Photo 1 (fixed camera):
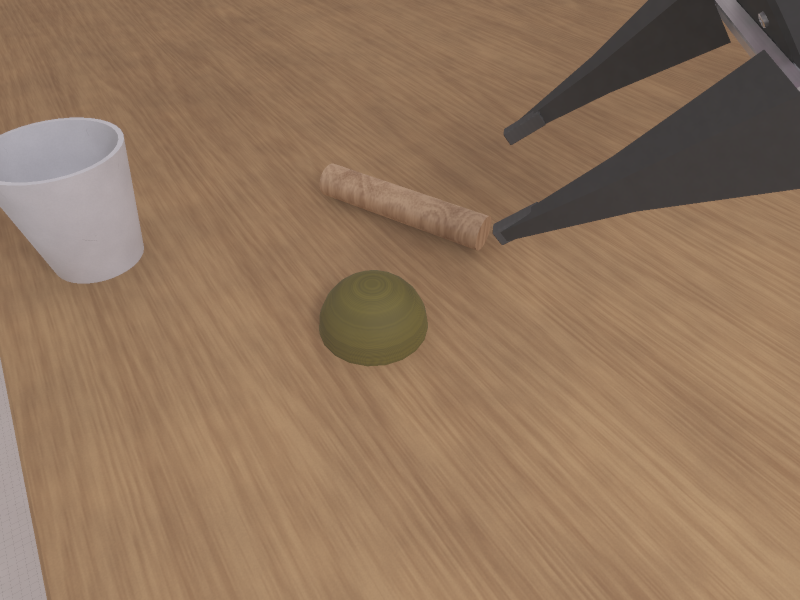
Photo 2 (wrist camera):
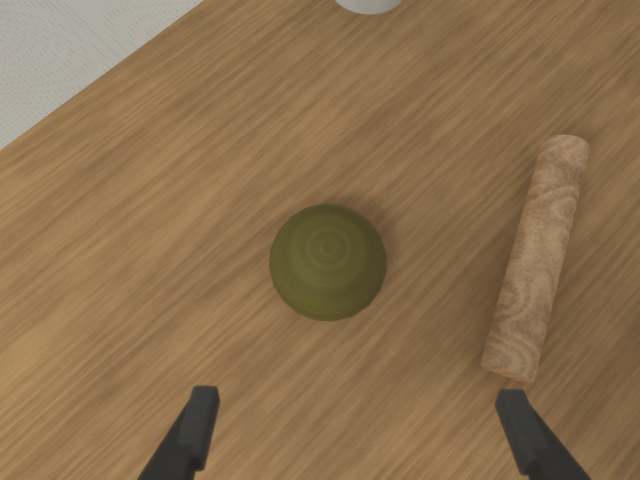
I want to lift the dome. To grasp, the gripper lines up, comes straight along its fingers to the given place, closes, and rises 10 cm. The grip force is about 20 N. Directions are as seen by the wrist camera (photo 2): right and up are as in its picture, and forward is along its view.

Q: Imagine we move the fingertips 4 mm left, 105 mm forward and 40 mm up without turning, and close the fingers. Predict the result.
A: It's held firmly, and lifts cleanly.

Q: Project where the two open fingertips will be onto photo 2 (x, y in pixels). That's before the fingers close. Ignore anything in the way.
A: [258, 246] and [406, 247]

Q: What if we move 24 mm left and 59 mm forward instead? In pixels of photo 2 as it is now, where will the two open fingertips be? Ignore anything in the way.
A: [195, 342] and [380, 344]

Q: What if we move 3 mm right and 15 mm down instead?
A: [231, 448] and [508, 451]

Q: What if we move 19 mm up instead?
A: [219, 325] and [496, 327]
